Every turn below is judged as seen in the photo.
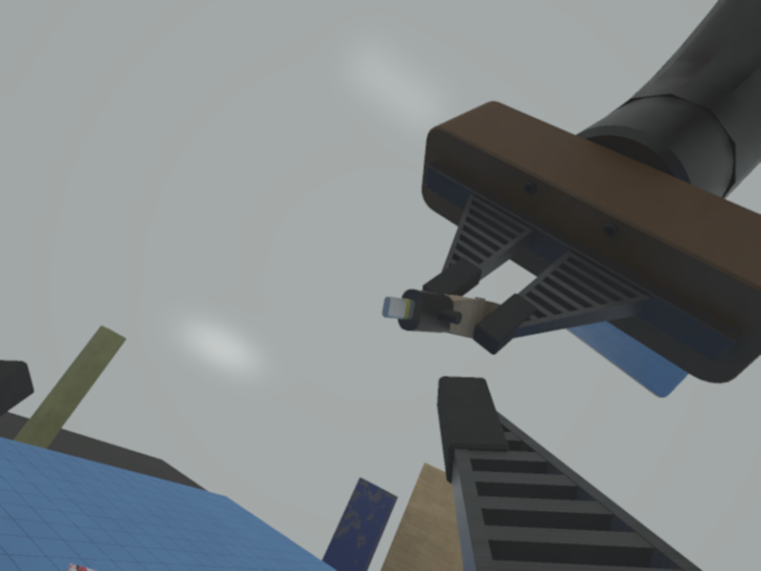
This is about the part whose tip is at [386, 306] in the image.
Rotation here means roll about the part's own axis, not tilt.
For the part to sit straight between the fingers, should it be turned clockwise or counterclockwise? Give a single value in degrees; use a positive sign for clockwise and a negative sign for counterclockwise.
25
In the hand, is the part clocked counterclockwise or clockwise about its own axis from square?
counterclockwise
